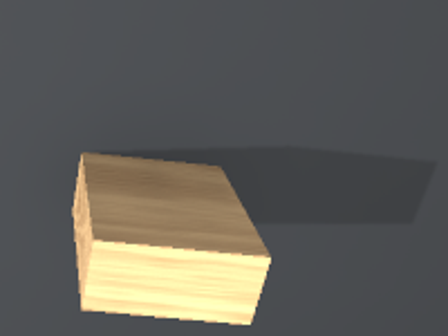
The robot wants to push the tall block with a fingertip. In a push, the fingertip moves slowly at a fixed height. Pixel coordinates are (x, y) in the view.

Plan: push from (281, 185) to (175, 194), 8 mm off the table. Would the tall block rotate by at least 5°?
No
